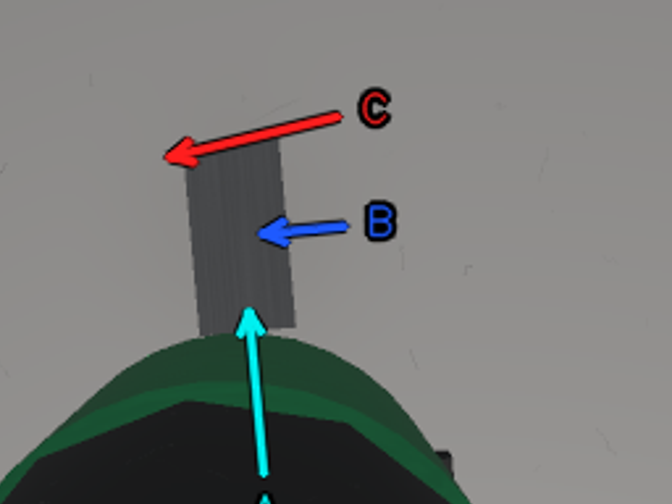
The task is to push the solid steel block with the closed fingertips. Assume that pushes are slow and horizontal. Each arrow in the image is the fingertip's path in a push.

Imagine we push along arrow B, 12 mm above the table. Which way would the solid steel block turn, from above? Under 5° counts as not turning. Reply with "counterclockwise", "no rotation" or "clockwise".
no rotation
